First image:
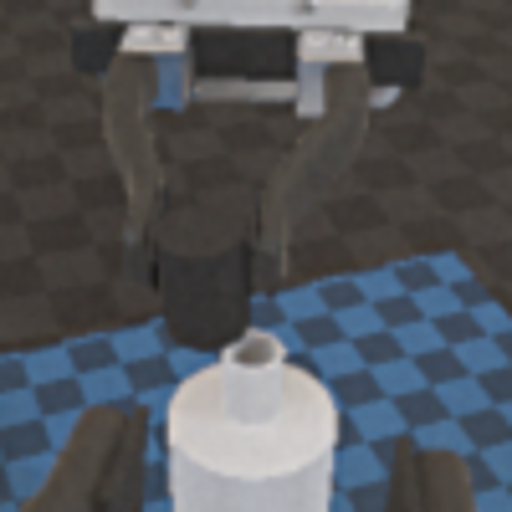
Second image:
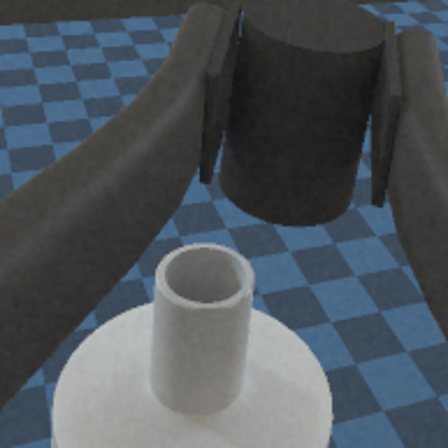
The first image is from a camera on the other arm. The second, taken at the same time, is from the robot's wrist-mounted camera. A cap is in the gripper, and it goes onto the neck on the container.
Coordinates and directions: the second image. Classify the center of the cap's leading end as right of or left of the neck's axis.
right
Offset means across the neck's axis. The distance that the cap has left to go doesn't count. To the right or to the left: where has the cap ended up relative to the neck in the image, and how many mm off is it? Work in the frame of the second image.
To the right, 10.2 mm
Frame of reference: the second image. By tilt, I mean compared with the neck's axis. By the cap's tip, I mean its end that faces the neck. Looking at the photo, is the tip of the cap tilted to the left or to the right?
To the left.
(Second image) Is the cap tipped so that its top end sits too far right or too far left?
right
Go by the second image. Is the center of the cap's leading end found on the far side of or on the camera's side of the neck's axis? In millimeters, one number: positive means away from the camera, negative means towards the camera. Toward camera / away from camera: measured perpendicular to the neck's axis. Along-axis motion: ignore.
5.5
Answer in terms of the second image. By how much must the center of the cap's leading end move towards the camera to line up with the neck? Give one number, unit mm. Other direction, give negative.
5.5
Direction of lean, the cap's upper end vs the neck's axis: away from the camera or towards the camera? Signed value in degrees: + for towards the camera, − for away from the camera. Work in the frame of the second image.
0
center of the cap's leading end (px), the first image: (208, 324)
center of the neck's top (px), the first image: (253, 349)
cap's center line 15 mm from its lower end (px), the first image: (203, 272)
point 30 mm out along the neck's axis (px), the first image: (255, 248)
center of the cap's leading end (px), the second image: (285, 184)
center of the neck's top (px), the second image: (205, 274)
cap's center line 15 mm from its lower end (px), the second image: (301, 93)
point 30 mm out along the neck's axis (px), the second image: (221, 85)
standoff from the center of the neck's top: 12.3 mm
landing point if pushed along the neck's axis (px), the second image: (277, 255)
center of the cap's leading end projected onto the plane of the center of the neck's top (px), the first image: (209, 364)
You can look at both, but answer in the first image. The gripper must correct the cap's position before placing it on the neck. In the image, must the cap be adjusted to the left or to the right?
To the right
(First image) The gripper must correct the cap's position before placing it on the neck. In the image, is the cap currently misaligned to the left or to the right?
To the left
